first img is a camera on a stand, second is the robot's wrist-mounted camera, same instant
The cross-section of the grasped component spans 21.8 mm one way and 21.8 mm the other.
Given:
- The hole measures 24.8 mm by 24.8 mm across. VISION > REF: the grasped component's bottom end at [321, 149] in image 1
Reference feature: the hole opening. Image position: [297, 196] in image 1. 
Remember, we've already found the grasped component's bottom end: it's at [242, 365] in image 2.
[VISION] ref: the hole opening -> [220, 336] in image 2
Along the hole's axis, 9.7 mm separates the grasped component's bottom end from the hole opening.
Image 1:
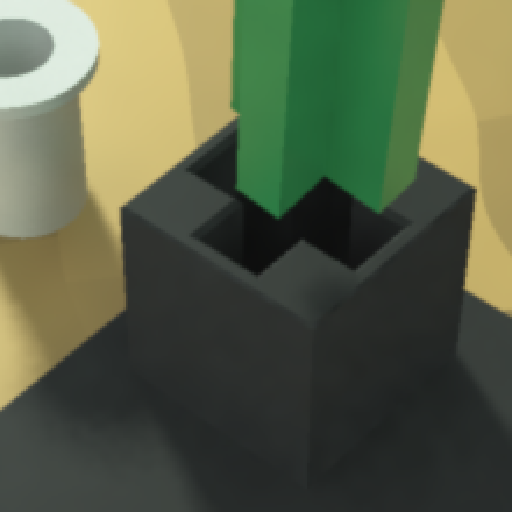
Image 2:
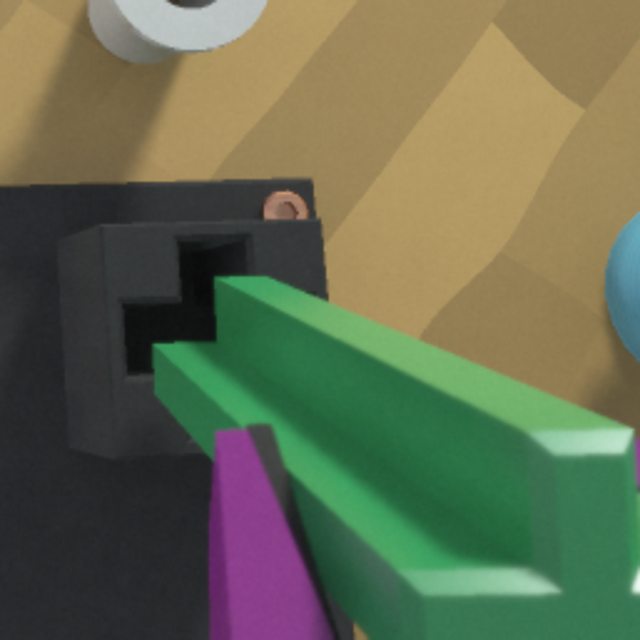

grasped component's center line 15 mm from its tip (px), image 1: [329, 62]
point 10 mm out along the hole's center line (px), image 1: [299, 131]
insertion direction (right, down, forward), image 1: [0.05, 0.59, 0.80]
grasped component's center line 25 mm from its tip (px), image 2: [288, 399]
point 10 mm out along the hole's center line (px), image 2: [244, 335]
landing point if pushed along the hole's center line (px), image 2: [218, 365]
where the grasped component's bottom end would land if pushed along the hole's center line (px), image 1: [318, 212]
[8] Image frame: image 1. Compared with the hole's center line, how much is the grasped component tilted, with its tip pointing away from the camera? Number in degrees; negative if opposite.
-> 10
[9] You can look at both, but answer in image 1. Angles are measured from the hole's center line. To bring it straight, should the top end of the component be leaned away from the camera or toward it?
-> Lean it 10 degrees away from the camera.
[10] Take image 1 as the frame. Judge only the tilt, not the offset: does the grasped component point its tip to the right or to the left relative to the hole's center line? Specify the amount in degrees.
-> 2 degrees left
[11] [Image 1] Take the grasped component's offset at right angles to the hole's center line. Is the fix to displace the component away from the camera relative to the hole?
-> Yes
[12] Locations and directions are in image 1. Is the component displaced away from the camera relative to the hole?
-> No
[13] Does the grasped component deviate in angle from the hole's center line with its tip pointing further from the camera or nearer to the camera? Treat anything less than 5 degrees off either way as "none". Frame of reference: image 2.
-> further
